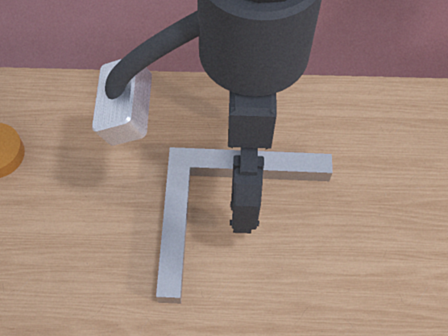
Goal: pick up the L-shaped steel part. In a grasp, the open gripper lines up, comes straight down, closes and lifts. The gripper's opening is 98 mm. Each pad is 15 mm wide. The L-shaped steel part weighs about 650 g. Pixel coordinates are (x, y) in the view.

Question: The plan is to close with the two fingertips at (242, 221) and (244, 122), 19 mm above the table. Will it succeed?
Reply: No
